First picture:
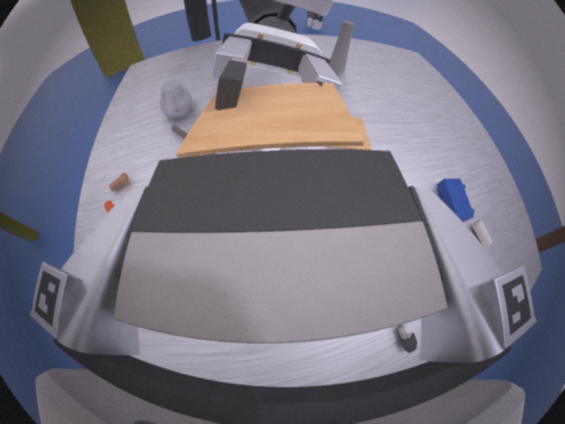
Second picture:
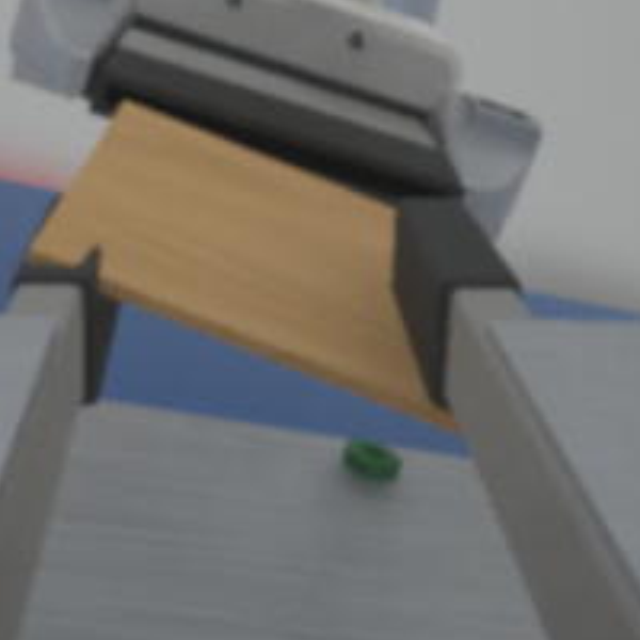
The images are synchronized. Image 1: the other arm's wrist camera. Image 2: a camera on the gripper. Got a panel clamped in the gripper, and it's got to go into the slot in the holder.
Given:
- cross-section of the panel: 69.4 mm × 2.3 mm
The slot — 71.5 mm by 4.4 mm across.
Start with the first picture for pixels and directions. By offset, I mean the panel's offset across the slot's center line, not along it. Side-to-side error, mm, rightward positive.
-3.1 mm
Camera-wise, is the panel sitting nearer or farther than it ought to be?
farther
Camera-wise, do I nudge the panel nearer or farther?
nearer
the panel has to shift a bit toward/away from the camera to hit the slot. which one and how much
toward, 1.4 mm
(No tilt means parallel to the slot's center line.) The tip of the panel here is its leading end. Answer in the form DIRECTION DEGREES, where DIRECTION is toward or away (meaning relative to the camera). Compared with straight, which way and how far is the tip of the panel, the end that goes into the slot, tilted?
toward 4
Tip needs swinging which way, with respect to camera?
Away from the camera.
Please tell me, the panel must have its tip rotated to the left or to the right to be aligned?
To the right.
